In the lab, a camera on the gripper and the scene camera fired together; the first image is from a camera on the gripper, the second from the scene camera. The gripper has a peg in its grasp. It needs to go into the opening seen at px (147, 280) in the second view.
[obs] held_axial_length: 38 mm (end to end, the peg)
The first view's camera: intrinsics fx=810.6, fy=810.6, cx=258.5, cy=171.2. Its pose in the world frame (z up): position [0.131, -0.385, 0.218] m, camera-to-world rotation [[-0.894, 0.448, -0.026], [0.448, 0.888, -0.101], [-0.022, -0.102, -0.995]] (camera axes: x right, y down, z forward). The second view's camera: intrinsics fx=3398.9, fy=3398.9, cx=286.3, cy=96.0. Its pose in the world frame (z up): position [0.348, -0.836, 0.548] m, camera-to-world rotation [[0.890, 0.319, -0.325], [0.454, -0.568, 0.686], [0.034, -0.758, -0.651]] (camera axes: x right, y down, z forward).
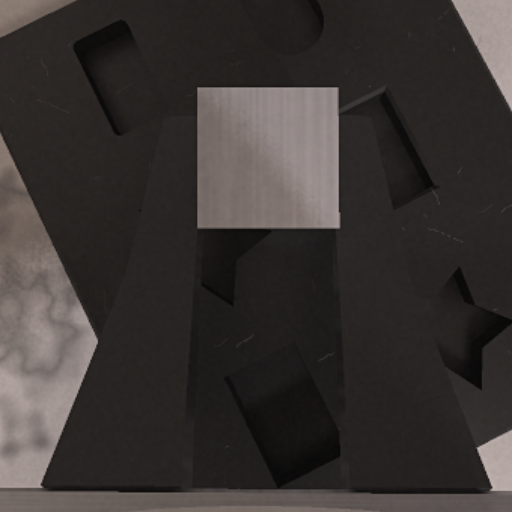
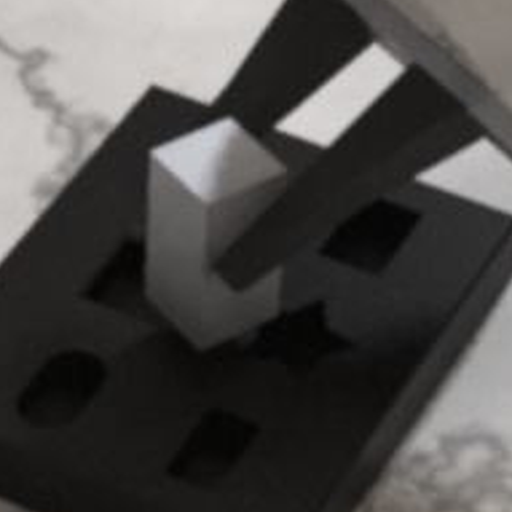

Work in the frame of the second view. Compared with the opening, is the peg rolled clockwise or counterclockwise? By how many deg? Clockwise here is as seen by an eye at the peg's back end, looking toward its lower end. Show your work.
Across its lower end, its midline runs from (172, 323) to (249, 288)
Matched to the opening, that would run from (189, 333) to (233, 278)
So it's rolled about 27° clockwise
Answer: clockwise, 27°
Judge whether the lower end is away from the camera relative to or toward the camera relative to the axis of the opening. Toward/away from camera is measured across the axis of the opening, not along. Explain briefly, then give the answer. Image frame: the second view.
Lower end at (211, 306), opening at (147, 280)
Gap along the axis ≈ 5.5 mm
Pushed straight in, it lands at (211, 325)
Its miss has a component of 43.5 px toward the camera
Scale that way ≈ 3.44 px/mm
Offset = 43.5 / 3.44 = 12.6 mm
Answer: toward
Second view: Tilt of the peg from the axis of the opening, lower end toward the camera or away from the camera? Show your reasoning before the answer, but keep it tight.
Lower end at (211, 306)
30 mm back along its center line: (217, 192)
If it were straight, that would be at (214, 195)
The difference has a component of 3.4 px away from the camera
At about 3.46 px/mm, that's 3.4 / 3.46 = 1.0 mm
Its back end leans asin(1.0 / 30) = 2° that way, so its lower end points toward the camera
Answer: toward
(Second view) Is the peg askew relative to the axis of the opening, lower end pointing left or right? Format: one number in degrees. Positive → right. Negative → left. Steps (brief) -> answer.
Lower end at (211, 306)
30 mm back along its center line: (217, 192)
If it were straight, that would be at (214, 195)
The difference has a component of 2.4 px right
At about 5.13 px/mm, that's 2.4 / 5.13 = 0.5 mm
Its back end leans asin(0.5 / 30) = 1° that way, so its lower end points left
Answer: -1
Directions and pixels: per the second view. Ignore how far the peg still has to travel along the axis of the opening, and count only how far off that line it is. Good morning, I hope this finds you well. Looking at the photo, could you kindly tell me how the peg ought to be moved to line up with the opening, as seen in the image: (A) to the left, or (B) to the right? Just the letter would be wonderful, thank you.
A
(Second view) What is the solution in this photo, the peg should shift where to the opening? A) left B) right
A
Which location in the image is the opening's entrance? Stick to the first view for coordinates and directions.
(362, 161)
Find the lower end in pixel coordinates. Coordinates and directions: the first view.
(266, 175)
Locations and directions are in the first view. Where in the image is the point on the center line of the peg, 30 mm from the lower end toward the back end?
(267, 162)
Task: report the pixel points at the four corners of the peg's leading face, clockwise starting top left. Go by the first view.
(214, 123), (318, 123), (319, 228), (214, 228)
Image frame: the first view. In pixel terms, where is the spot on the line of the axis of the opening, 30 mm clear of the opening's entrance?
(383, 138)
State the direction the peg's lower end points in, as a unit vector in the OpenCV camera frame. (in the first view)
[0.00, 0.07, 1.00]
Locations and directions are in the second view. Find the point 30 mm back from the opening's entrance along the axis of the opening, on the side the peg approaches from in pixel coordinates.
(148, 171)
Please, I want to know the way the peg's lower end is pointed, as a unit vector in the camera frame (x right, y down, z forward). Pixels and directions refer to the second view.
[-0.05, 0.78, 0.63]
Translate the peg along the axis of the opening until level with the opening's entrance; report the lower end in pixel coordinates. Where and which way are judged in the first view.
(267, 178)
